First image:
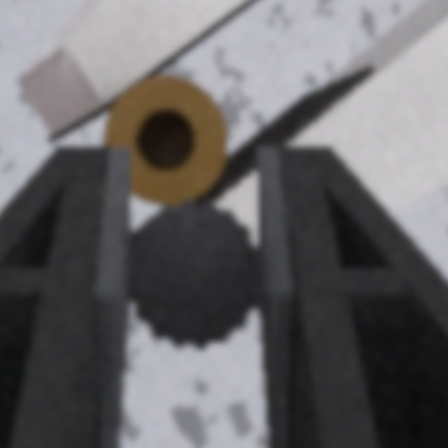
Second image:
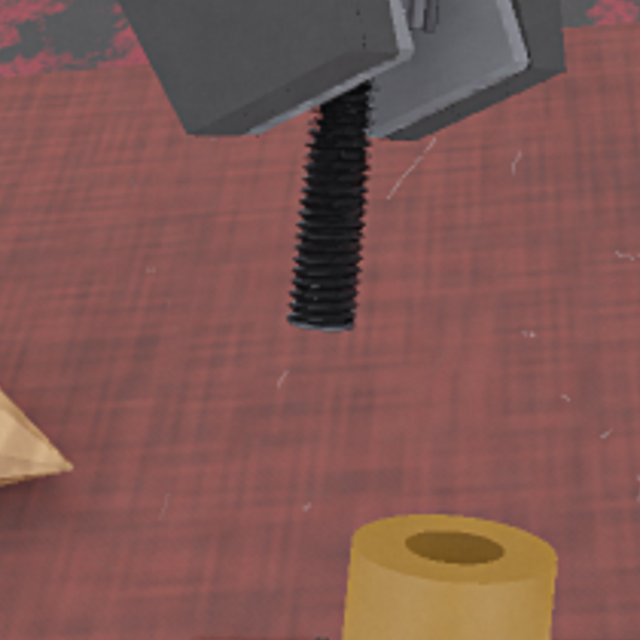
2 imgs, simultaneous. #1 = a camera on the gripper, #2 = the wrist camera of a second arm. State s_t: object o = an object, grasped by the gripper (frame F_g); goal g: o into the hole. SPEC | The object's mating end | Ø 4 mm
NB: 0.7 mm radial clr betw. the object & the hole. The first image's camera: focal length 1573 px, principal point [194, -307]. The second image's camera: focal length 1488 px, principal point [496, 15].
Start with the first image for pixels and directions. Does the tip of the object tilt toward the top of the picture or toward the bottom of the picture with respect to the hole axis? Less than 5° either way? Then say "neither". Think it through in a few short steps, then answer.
Tip at [194, 253]
20 mm back along its center line: [194, 274]
If it were straight, that would be at [194, 275]
The difference has a component of 0.9 px toward the top of the picture
At about 15.66 px/mm, that's 0.9 / 15.66 = 0.1 mm
Its rear end leans asin(0.1 / 20) = 0° that way
Answer: neither
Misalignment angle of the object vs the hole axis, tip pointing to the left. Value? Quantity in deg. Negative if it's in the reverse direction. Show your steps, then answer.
Tip at [194, 253]
20 mm back along its center line: [194, 274]
If it were straight, that would be at [194, 275]
The difference has a component of 0.0 px to the left
At about 14.74 px/mm, that's 0.0 / 14.74 = 0.0 mm
Its rear end leans asin(0.0 / 20) = 0° that way
Answer: 0
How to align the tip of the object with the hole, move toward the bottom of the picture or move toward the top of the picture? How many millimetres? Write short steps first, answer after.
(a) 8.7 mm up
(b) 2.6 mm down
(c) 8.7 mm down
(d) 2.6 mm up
Tip at [194, 253], hole at [165, 139]
Gap along the axis ≈ 10.5 mm
Pushed straight in, it lands at [194, 244]
Its miss has a component of 104.9 px toward the bottom of the picture
Scale that way ≈ 12.01 px/mm
Offset = 104.9 / 12.01 = 8.7 mm
Answer: a
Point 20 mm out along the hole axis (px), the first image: [161, 140]
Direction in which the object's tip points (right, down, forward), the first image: [0.00, 0.27, 0.96]
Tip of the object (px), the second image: [321, 325]
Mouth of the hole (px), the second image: [454, 547]
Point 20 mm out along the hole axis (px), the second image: [490, 174]
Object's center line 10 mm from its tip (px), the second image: [339, 146]
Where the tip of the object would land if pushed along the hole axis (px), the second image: [302, 515]
